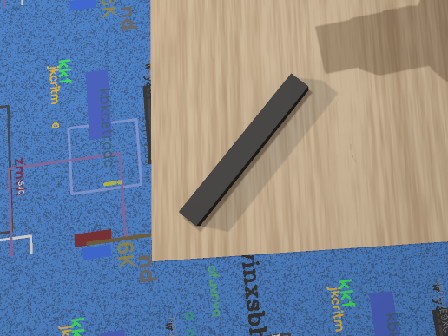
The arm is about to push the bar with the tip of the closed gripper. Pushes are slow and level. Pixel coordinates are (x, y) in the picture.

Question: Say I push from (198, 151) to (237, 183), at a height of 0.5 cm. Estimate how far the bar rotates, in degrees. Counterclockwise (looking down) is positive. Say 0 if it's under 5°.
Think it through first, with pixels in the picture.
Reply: In the picture, it goes mostly right.
The center of mass is at (246, 148).
The push's line passes below the center of mass.
Pushing right, below the center of mass, turns it counterclockwise.
Answer: 26
